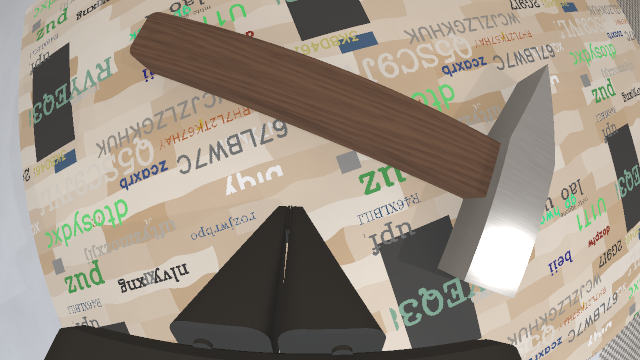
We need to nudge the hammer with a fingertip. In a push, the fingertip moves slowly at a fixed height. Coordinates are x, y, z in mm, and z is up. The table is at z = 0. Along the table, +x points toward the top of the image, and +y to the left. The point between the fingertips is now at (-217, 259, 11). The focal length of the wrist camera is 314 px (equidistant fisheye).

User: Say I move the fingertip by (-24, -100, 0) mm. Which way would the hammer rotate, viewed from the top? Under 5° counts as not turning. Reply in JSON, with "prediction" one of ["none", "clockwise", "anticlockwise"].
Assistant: {"prediction": "anticlockwise"}

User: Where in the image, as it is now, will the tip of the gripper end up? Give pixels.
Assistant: (491, 256)

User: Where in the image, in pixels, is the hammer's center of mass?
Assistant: (490, 182)

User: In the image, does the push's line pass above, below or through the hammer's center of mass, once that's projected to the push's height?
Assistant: Below it

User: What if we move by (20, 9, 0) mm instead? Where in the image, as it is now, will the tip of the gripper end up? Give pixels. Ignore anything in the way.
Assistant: (270, 168)
